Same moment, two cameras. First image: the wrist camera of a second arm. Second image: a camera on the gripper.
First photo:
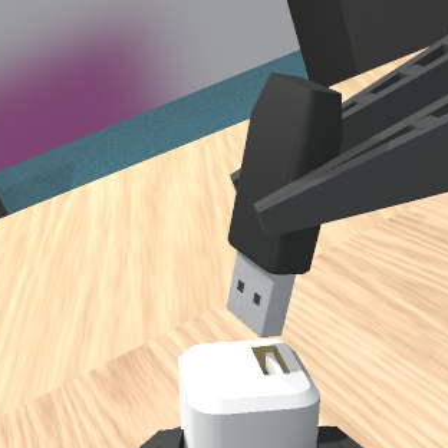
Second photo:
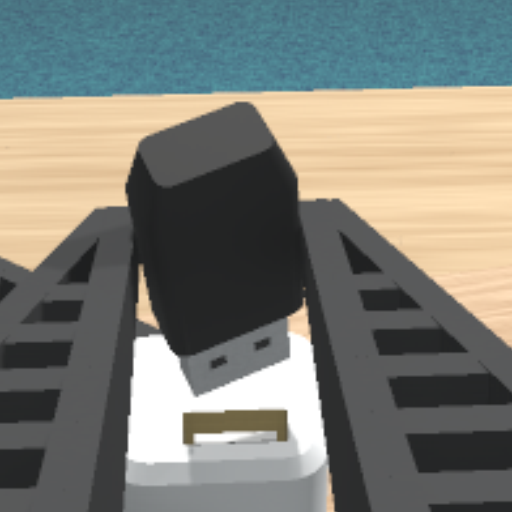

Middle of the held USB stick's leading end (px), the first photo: x=253, y=322
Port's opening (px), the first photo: x=270, y=359
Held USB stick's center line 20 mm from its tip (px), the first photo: x=277, y=210
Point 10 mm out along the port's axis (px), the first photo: x=271, y=308
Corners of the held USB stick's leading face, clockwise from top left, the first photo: x=225, y=308, x=246, y=306, x=281, y=336, x=260, y=338
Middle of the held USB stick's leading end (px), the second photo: x=235, y=363
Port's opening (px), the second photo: x=235, y=426
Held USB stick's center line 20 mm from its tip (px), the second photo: x=222, y=264
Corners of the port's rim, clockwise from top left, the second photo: x=182, y=412, x=287, y=408, x=289, y=441, x=182, y=445
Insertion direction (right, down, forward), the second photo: [0.01, 0.72, 0.70]
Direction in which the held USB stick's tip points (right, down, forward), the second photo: [0.06, 0.58, 0.81]
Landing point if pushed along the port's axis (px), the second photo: x=236, y=404
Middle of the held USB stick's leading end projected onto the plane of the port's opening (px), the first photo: x=252, y=360
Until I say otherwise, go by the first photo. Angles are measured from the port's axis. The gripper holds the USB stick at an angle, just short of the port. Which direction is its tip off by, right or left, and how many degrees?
Left, 11 degrees
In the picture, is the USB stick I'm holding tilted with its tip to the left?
Yes
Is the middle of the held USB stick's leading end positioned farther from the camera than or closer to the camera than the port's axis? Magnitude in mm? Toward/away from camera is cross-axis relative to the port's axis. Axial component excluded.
0.4 mm closer
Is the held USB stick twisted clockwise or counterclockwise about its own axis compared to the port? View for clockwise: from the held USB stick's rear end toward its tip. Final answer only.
Counterclockwise
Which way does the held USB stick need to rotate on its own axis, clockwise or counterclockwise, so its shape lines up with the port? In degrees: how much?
21° clockwise
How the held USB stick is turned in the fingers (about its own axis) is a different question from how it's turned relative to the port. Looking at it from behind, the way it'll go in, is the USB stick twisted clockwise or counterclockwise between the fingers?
counterclockwise
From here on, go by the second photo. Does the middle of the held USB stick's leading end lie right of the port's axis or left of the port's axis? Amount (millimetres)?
0.3 mm right
